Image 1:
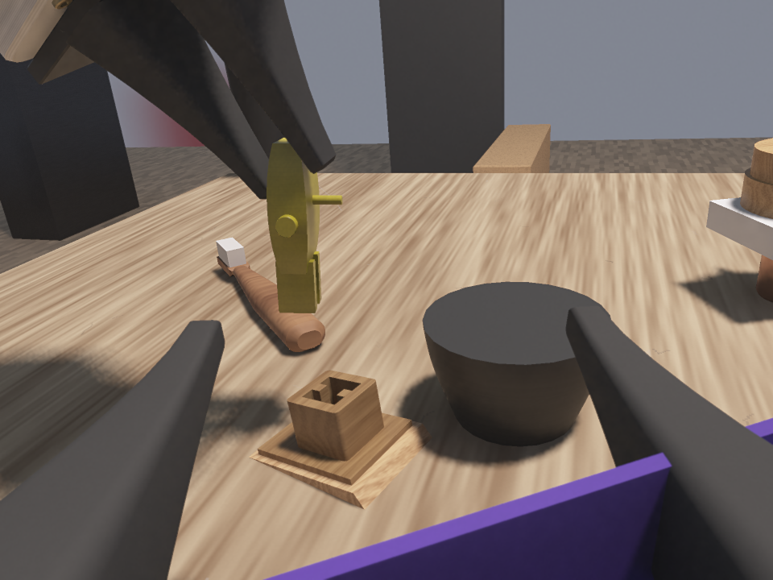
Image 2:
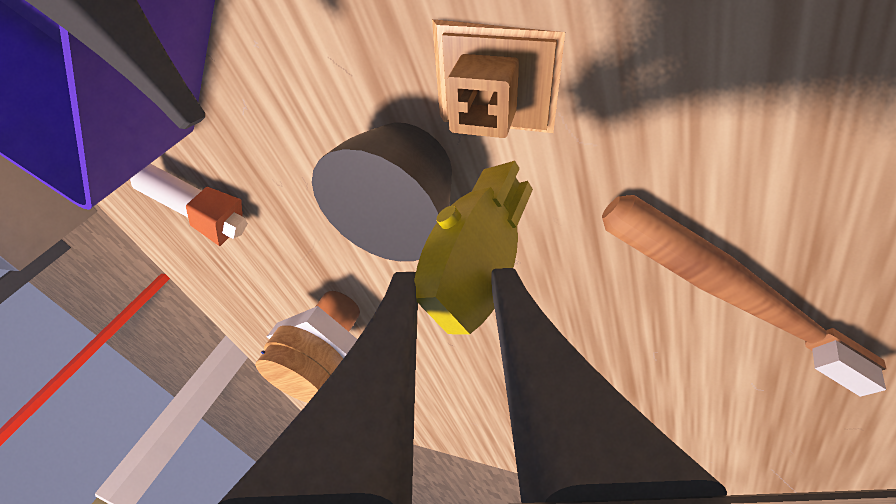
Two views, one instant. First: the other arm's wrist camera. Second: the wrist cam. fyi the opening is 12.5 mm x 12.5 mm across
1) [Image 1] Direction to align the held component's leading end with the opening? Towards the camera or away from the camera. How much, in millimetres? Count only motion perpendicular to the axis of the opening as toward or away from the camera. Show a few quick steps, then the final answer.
Image 1: tip at [300, 306], opening at [331, 390]
Image 2: tip at [508, 178], opening at [477, 108]
Let g be the gap along the axis, d the offset away from image 1's camera, and s the offset to the right in image 1
s ≈ -3.7 mm
In image 1 it looks 26.5 mm out along the axis: 0.88 g + 0.47 d + 0.01 s = 26.5
In image 2 it looks 16.7 mm across the axis (right is positive): 0.93 d - 0.36 s = 16.7
Solving: g = 21.3 mm, d = 16.5 mm
=> Towards, 16.5 mm

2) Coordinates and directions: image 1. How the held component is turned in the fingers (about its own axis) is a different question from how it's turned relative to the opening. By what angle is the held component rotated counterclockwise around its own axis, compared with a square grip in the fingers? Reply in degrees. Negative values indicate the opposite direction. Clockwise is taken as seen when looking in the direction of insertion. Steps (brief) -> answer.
Across its tip, its midline runs from [283, 306] to [317, 306]
Square in the fingers, that would run from [289, 302] to [312, 310]
So it's rolled about 36° counterclockwise
=> 36

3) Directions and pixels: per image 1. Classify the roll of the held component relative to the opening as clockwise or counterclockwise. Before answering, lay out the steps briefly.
Across its tip, its midline runs from [283, 306] to [317, 306]
Matched to the opening, that would run from [288, 303] to [313, 310]
So it's rolled about 31° counterclockwise
=> Counterclockwise

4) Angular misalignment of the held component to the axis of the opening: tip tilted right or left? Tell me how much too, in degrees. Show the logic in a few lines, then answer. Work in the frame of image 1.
Tip at [300, 306]
30 mm back along its center line: [295, 209]
If it were straight, that would be at [279, 210]
The difference has a component of 15.2 px right
At about 3.51 px/mm, that's 15.2 / 3.51 = 4.3 mm
Its tail end leans asin(4.3 / 30) = 8° that way, so its tip points left
=> Left, 8 degrees

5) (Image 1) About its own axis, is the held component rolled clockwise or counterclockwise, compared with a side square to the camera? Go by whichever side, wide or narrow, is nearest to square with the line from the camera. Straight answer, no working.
Clockwise
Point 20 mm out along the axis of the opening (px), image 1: [318, 327]
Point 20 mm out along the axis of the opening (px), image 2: [460, 144]
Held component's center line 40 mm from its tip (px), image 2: [456, 285]
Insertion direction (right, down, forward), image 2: [0.28, -0.71, 0.64]
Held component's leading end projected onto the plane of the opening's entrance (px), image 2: [521, 137]
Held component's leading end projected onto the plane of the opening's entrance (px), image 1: [314, 368]

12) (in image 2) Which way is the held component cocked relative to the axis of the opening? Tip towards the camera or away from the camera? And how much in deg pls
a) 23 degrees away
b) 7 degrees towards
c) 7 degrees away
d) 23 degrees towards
b

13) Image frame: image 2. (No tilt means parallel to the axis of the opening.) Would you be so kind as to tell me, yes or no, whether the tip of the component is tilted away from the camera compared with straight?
No
